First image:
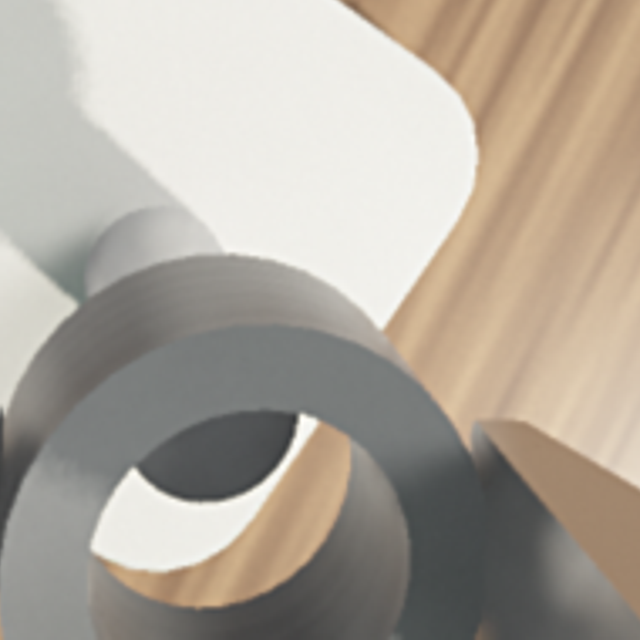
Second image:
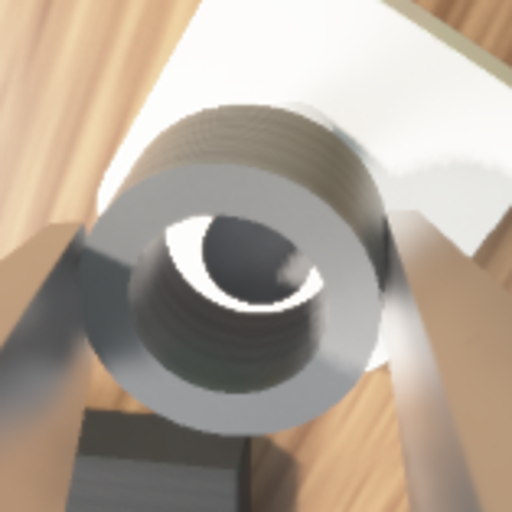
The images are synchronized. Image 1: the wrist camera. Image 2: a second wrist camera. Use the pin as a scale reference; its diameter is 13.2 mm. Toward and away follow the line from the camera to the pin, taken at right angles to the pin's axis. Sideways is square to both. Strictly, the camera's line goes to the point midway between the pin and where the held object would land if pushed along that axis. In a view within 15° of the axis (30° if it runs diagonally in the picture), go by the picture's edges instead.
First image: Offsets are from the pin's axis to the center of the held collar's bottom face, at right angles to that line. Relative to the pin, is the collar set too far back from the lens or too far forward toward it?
Too far back from the lens, 3.1 mm.
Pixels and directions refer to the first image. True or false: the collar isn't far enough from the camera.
False
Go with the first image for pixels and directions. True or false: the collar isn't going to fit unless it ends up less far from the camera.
True
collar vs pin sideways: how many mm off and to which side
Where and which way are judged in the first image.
1.3 mm, left
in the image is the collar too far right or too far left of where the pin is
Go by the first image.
too far left
